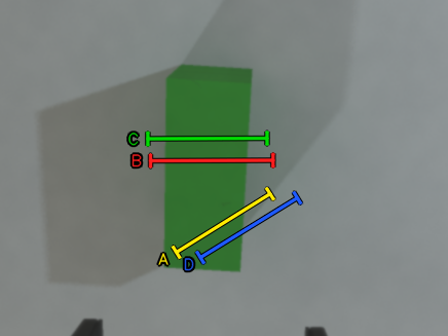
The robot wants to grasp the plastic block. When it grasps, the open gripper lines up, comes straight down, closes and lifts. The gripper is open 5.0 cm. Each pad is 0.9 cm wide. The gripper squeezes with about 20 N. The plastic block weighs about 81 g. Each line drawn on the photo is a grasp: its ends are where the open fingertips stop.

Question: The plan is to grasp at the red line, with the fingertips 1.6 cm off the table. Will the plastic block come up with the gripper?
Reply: Yes
